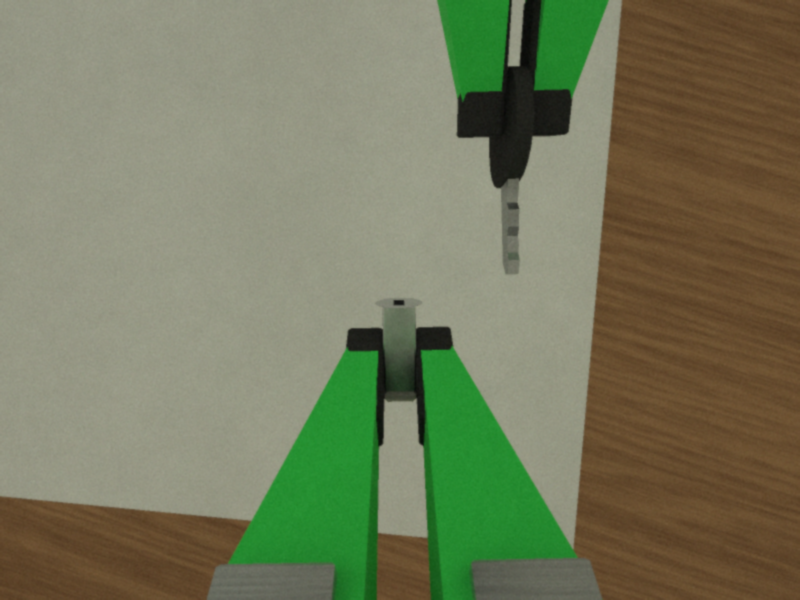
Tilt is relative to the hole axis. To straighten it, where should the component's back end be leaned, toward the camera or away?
It should be leaned toward the camera.
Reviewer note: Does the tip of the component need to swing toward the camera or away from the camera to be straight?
The tip needs to swing 14.2° away from the camera.
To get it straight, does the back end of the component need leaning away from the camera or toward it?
Toward the camera
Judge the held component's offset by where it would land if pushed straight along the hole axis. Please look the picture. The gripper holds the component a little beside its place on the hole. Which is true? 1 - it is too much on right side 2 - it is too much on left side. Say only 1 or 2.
1
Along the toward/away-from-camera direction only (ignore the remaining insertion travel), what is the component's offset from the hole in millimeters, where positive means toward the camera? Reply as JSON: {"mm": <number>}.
{"mm": 8}
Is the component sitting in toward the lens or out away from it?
in
